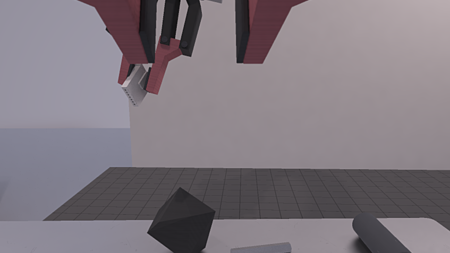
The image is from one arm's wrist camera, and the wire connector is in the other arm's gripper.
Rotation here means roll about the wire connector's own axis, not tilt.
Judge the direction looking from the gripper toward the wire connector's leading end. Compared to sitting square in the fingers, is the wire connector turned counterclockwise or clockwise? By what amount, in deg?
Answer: 26° clockwise
